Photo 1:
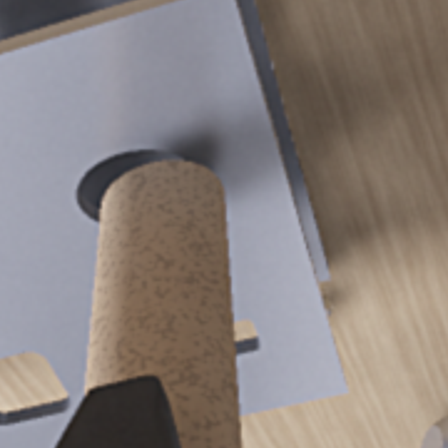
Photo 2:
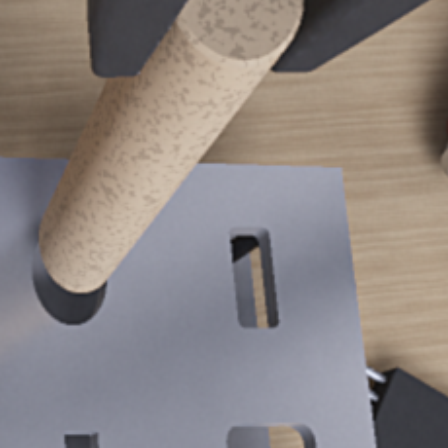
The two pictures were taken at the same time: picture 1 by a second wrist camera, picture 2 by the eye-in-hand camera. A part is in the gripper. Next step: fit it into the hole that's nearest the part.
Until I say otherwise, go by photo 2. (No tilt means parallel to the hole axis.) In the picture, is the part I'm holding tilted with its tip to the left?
No

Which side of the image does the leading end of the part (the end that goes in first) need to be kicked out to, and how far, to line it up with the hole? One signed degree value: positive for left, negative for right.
7°

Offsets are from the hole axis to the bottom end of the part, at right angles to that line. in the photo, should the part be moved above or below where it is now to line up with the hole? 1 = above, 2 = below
2
